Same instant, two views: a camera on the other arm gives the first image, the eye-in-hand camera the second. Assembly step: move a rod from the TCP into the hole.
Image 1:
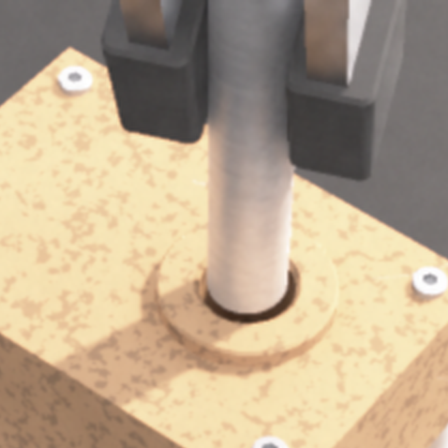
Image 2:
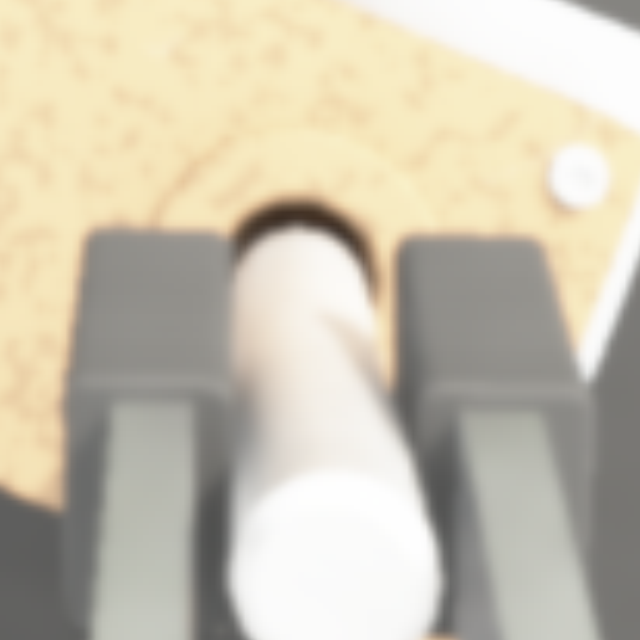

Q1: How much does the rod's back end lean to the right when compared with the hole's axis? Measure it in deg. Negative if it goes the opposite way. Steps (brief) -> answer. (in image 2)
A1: Tip at (298, 294)
50 mm back along its center line: (324, 502)
If it were straight, that would be at (325, 448)
The difference has a component of 1.0 px to the left
At about 17.39 px/mm, that's 1.0 / 17.39 = 0.1 mm
Its back end leans asin(0.1 / 50) = 0° that way
Answer: 0
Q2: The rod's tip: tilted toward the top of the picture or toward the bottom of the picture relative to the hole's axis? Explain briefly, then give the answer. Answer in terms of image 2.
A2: Tip at (298, 294)
50 mm back along its center line: (324, 502)
If it were straight, that would be at (325, 448)
The difference has a component of 54.9 px toward the bottom of the picture
At about 17.97 px/mm, that's 54.9 / 17.97 = 3.1 mm
Its back end leans asin(3.1 / 50) = 4° that way, so its tip points toward the top of the picture
Answer: Up
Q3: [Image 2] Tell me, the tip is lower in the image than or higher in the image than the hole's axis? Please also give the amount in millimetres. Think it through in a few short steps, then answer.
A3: Tip at (298, 294), hole at (296, 280)
Gap along the axis ≈ 0.4 mm
Pushed straight in, it lands at (297, 293)
Its miss has a component of 13.0 px toward the bottom of the picture
Scale that way ≈ 12.53 px/mm
Offset = 13.0 / 12.53 = 1.0 mm
Answer: Lower, 1.0 mm
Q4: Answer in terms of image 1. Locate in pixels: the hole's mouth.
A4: (247, 282)
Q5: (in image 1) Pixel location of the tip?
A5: (246, 286)
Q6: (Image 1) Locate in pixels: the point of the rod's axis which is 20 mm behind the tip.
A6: (250, 179)
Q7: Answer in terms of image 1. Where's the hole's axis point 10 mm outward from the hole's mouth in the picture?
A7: (250, 227)
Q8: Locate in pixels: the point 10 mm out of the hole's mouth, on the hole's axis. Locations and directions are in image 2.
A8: (300, 302)
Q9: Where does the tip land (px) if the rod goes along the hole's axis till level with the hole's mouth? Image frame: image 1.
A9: (246, 288)
